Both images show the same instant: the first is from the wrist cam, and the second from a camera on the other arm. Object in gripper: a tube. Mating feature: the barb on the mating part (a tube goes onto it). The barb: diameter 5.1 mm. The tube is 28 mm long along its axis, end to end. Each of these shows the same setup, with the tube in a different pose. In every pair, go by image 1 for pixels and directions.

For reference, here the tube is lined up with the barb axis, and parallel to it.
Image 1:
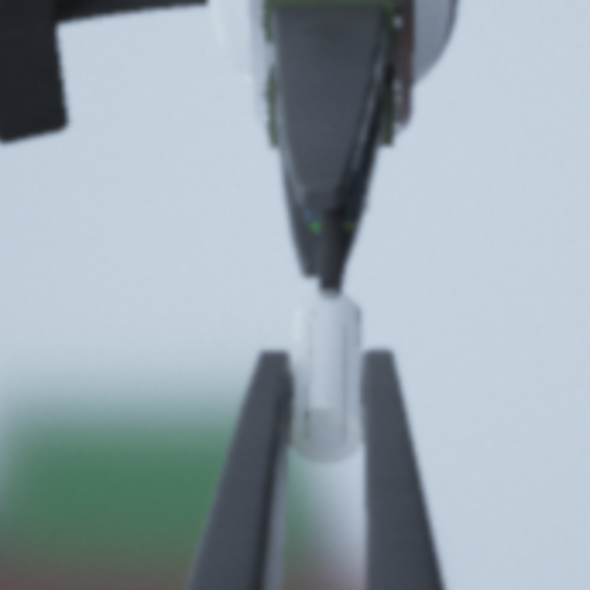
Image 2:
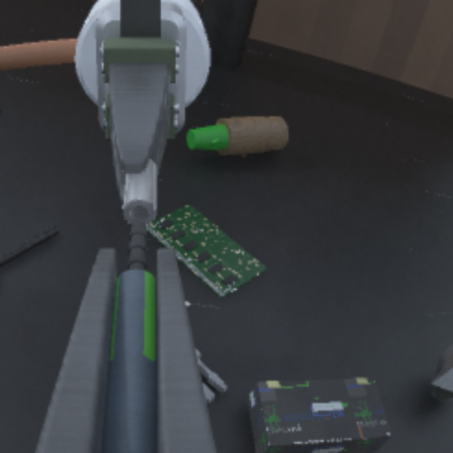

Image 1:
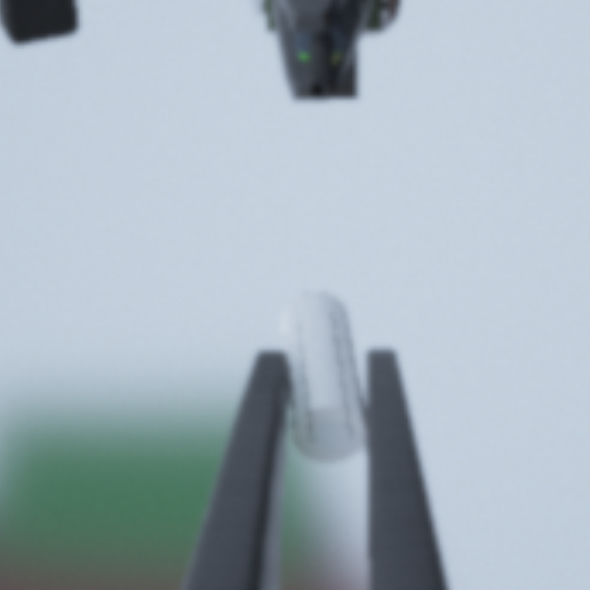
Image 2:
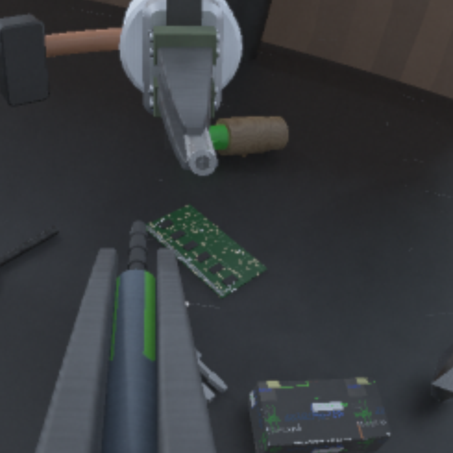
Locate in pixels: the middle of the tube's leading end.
[315, 317]

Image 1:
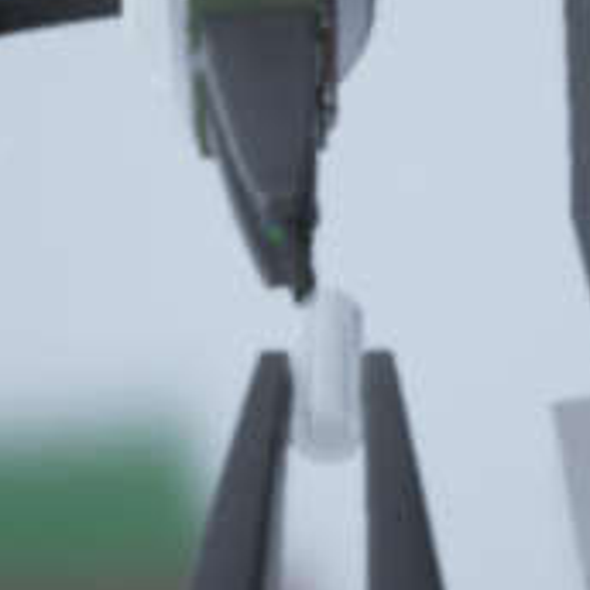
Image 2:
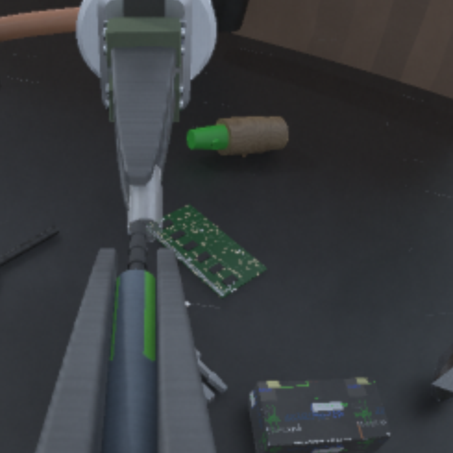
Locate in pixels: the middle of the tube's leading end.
[329, 315]

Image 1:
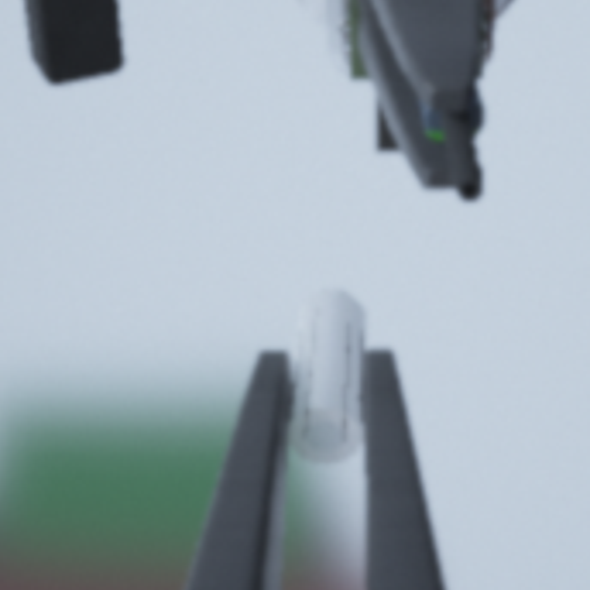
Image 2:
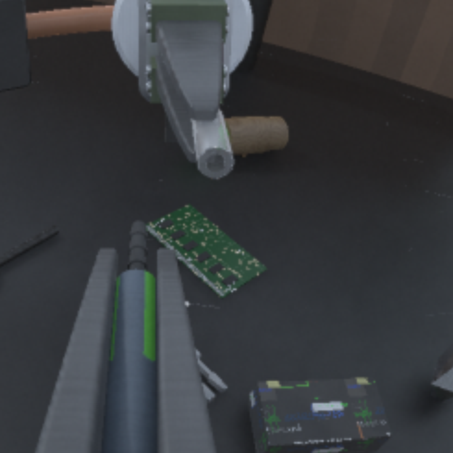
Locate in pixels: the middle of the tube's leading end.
[332, 315]

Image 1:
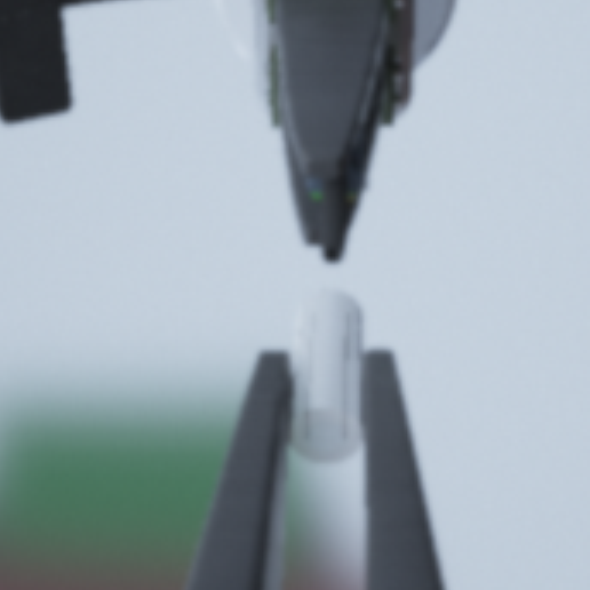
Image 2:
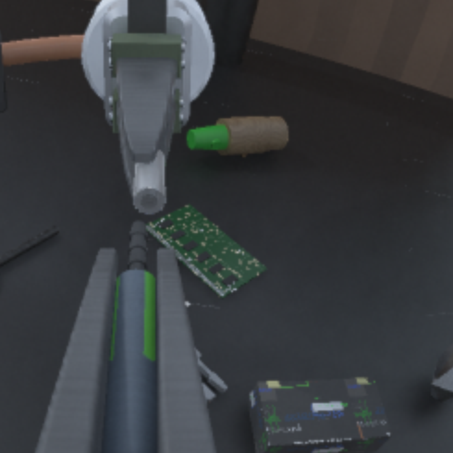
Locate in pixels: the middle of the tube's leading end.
[330, 315]
